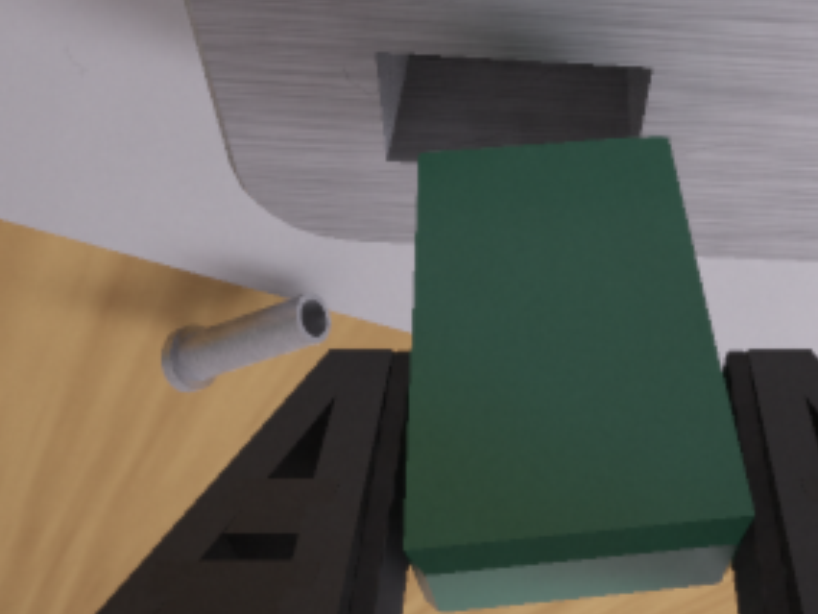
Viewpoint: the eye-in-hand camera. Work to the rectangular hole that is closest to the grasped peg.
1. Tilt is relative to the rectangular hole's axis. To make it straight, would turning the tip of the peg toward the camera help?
No

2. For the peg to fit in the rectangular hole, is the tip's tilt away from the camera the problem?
No

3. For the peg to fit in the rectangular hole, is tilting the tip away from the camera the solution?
Yes

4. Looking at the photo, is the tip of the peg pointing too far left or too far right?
It's pointing too far left.

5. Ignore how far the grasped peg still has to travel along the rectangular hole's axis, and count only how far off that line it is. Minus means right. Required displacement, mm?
3.3 mm

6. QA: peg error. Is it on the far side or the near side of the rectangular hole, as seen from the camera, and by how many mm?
Far side, 2.3 mm

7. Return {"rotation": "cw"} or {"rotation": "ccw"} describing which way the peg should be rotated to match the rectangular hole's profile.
{"rotation": "cw"}

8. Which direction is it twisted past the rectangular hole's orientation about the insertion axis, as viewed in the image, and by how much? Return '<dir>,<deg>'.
counterclockwise,4
